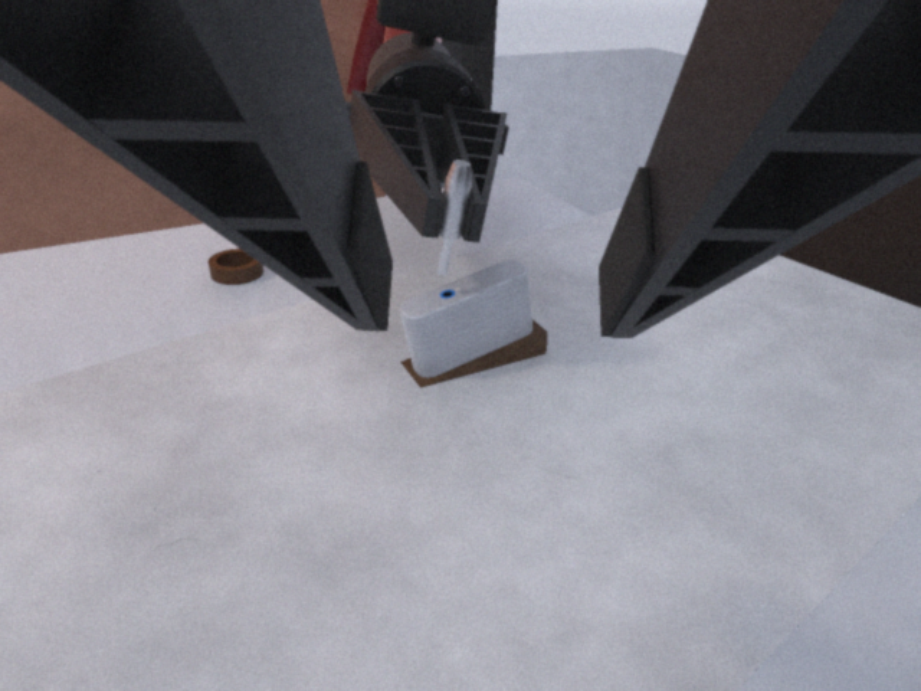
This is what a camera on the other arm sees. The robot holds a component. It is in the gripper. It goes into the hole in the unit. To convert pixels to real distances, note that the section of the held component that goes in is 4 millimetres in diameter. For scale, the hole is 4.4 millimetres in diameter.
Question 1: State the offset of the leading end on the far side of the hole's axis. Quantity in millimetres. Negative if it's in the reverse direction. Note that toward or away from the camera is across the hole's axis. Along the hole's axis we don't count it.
-1
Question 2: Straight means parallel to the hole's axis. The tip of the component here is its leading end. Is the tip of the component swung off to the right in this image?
No.
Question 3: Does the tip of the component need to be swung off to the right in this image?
Yes.
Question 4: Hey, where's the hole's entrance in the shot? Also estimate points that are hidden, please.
[447, 294]
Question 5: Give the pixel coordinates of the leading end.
[441, 274]
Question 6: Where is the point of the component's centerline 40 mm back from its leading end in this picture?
[458, 180]
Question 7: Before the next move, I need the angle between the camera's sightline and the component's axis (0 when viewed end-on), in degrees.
63 degrees
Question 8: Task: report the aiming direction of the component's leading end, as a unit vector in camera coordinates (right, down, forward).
[-0.17, 0.82, 0.54]
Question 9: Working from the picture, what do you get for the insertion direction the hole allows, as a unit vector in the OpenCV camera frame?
[0.14, 0.79, 0.60]
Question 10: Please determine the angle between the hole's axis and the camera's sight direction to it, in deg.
58 degrees
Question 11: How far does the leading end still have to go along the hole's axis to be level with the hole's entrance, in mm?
10 mm
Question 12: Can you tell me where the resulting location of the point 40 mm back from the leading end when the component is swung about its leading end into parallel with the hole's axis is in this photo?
[425, 182]
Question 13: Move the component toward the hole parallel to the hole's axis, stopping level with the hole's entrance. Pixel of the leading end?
[445, 295]
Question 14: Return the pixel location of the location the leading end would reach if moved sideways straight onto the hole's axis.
[443, 273]
